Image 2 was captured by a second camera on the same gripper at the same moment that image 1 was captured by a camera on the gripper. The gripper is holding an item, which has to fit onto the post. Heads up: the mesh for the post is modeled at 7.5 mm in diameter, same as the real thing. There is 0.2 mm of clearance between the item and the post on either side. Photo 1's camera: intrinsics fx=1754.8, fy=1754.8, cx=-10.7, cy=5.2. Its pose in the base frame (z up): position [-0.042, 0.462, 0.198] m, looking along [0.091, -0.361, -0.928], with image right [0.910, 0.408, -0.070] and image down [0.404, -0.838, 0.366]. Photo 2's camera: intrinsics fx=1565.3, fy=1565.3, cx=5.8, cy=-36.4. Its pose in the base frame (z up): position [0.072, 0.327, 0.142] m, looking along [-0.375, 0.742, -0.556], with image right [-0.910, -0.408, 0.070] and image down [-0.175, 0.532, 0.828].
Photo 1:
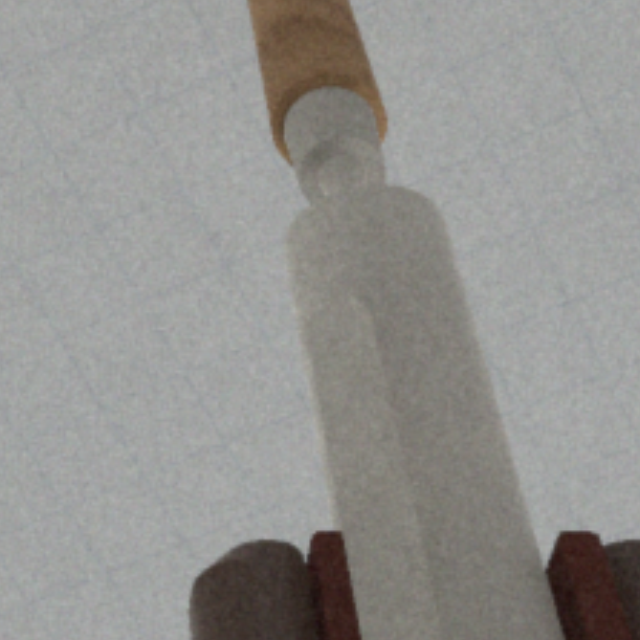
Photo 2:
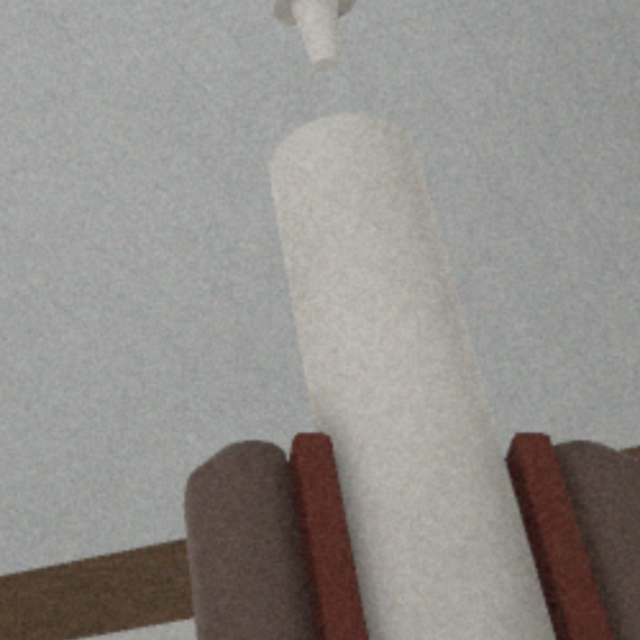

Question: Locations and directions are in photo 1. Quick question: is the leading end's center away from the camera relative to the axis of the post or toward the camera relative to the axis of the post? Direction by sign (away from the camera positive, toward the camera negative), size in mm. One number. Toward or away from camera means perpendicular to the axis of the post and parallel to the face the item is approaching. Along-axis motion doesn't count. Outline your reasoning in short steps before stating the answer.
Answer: Photo 1: leading end at (365, 239), post at (350, 210)
Photo 2: leading end at (342, 163), post at (327, 64)
Let g be the gap along the axis, d the offset away from photo 1's camera, and s the offset to the right in photo 1
s ≈ 0.5 mm
In photo 1 it looks 2.1 mm out along the axis: 0.48 g + 0.88 d = 2.1
In photo 2 it looks 7.7 mm out along the axis: 0.88 g - 0.48 d + 0.01 s = 7.7
Solving: g = 7.7 mm, d = -1.8 mm
So: -1.8
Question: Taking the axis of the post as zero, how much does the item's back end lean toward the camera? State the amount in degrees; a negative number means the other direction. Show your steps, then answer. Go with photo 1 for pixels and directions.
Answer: Leading end at (365, 239)
20 mm back along its center line: (419, 479)
If it were straight, that would be at (408, 404)
The difference has a component of 85.2 px away from the camera
At about 14.01 px/mm, that's 85.2 / 14.01 = 6.1 mm
Its back end leans asin(6.1 / 20) = 18° that way, so its leading end points toward the camera
So: -18
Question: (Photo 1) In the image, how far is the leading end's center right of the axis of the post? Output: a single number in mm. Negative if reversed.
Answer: 0.5
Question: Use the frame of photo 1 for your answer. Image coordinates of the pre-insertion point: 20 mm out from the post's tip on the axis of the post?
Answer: (388, 359)
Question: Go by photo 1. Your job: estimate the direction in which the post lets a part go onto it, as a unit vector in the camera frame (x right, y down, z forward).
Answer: [0.07, -0.37, 0.93]
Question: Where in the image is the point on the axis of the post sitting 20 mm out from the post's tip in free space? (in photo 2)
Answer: (378, 302)
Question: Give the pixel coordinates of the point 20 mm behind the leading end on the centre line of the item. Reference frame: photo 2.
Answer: (391, 377)
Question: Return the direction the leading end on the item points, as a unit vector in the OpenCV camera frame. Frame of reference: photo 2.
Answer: [0.00, -0.63, 0.78]
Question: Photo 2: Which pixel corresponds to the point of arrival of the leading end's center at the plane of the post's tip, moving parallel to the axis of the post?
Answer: (324, 76)
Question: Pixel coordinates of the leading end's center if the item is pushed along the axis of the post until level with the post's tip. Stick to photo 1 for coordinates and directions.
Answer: (351, 187)
